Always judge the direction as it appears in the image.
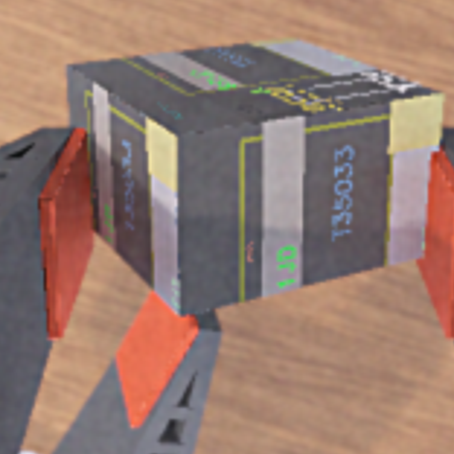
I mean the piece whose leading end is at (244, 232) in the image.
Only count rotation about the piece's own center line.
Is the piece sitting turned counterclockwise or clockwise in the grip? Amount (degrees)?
28° counterclockwise
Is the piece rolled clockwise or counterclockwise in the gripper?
Counterclockwise
